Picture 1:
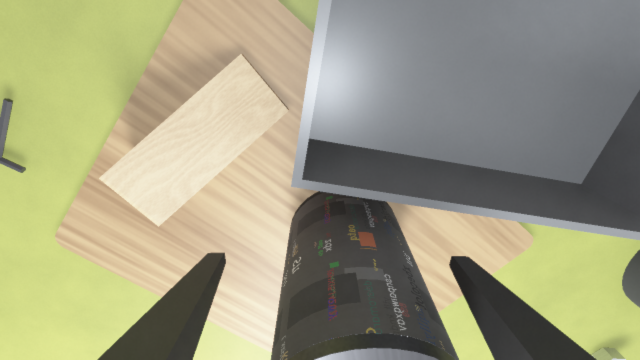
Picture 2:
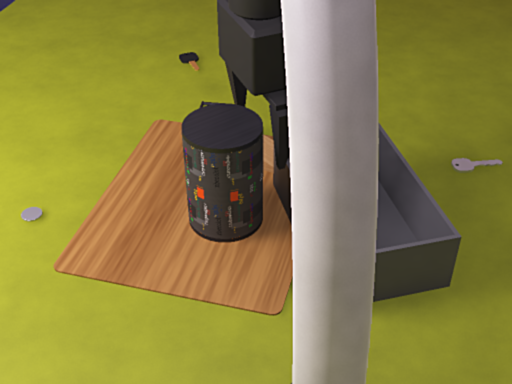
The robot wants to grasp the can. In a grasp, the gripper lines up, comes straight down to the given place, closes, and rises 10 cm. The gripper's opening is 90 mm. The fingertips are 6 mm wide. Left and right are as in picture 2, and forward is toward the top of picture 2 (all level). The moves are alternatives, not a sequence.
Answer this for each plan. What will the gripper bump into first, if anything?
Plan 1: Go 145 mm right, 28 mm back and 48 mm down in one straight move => The tray
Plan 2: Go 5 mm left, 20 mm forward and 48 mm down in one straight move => The can
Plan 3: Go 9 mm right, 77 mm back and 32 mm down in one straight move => The can
